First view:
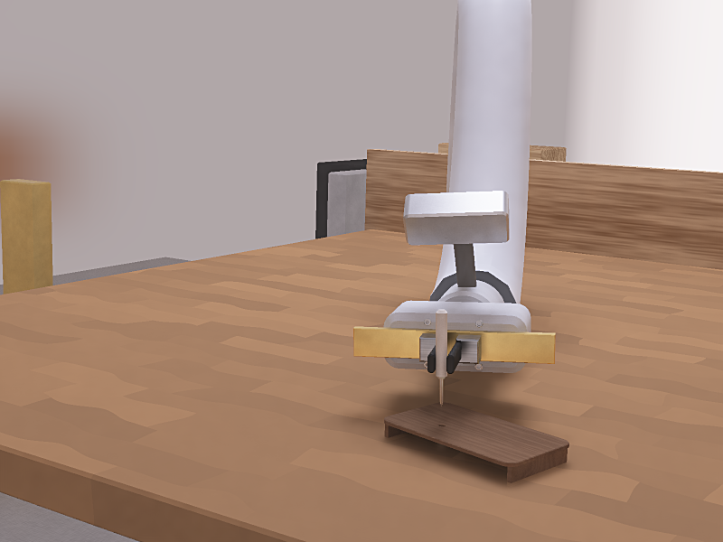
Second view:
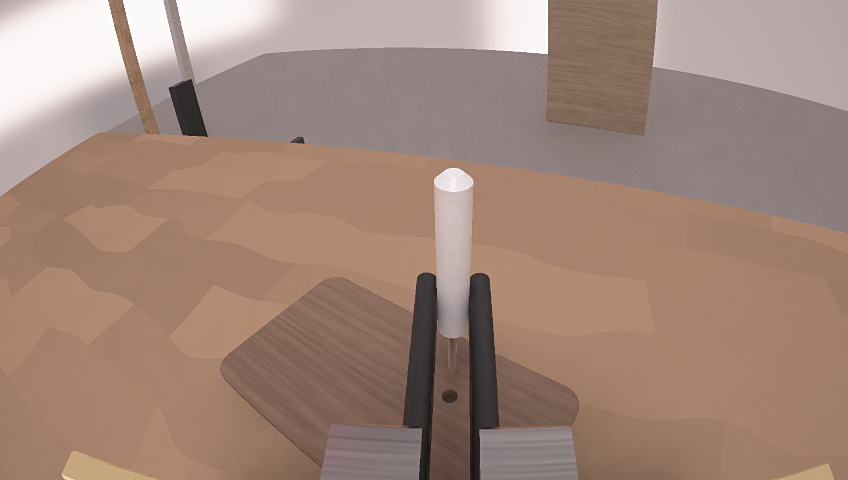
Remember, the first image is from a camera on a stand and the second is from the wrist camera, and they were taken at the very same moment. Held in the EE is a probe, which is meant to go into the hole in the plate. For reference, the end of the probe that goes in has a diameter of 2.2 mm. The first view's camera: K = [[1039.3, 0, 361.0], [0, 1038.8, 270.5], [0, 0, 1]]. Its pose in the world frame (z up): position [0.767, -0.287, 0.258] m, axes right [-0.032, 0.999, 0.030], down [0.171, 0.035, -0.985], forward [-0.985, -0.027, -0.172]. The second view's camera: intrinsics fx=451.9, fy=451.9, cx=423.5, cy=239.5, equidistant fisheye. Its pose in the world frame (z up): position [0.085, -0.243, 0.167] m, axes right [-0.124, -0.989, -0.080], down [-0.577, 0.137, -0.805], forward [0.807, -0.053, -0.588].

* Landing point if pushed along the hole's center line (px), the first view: (440, 424)
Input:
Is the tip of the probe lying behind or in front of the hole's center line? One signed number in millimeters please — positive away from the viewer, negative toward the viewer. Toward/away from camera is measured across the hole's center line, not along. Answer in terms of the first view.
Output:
0.9
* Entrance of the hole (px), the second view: (449, 395)
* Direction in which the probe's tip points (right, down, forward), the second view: [0.04, 0.79, 0.61]
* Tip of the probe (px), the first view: (441, 406)
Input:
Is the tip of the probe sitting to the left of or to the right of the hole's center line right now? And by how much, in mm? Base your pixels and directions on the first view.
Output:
Left, 0.9 mm
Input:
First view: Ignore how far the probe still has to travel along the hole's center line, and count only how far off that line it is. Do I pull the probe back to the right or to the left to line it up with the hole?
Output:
right
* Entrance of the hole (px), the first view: (442, 425)
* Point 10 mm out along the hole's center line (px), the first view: (442, 409)
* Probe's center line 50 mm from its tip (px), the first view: (441, 325)
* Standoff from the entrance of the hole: 11.8 mm
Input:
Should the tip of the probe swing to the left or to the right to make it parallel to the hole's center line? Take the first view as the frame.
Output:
Left
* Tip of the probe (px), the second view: (452, 373)
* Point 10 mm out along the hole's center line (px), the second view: (448, 375)
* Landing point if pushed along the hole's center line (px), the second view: (453, 398)
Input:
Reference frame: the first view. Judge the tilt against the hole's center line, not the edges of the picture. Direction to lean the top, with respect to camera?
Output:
Toward the camera.
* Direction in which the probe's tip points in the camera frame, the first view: [0.01, 0.99, 0.13]
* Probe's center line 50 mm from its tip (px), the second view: (453, 217)
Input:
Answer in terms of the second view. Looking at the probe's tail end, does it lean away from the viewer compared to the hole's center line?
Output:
No
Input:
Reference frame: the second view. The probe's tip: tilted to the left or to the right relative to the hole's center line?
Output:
Left
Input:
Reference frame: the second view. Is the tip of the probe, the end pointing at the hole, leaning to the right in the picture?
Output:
No
